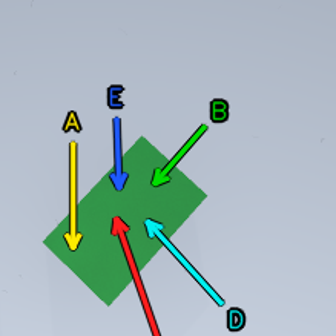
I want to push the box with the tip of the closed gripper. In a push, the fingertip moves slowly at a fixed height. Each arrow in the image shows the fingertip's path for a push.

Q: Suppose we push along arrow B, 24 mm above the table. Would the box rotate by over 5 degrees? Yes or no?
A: No
